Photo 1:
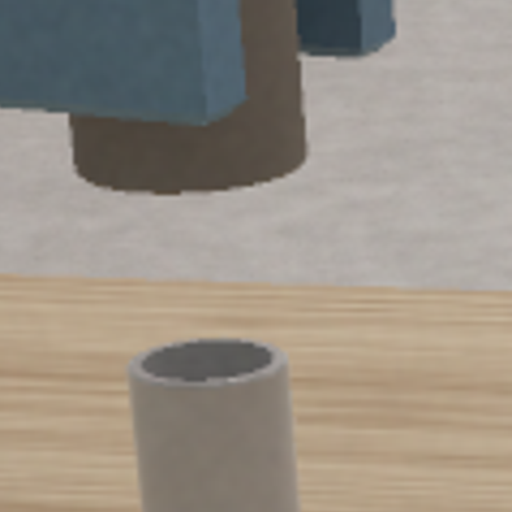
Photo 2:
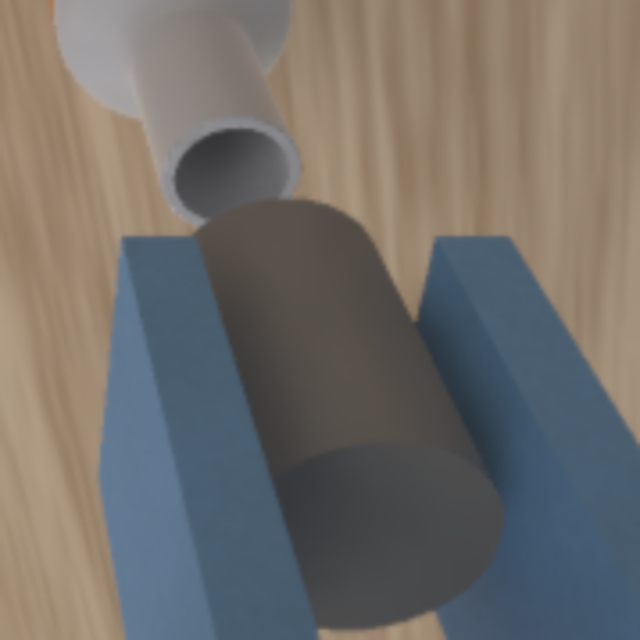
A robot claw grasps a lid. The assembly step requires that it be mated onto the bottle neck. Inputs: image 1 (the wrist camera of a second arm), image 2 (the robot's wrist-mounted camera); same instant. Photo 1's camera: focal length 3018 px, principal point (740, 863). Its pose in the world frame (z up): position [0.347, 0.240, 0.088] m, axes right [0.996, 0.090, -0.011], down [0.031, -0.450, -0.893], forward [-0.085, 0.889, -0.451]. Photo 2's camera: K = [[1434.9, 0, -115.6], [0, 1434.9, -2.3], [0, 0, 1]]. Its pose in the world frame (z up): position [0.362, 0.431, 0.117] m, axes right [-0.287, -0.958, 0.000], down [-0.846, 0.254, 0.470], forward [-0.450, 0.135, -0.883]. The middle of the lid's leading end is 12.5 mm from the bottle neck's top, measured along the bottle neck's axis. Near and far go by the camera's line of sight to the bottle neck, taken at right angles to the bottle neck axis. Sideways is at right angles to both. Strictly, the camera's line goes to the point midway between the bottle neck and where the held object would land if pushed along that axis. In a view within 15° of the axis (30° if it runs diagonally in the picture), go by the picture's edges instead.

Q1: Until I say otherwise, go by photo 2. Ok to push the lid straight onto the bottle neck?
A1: Yes. It's lined up and straight, so slide it straight on.
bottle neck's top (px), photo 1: (207, 360)
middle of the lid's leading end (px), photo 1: (192, 165)
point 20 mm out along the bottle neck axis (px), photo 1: (178, 44)
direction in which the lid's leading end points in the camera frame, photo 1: [0.02, 0.89, 0.46]
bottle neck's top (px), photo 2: (231, 176)
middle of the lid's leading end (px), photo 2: (270, 283)
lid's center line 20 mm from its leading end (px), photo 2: (360, 521)
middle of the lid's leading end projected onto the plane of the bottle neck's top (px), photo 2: (230, 174)
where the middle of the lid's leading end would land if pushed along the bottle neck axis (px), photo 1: (210, 360)
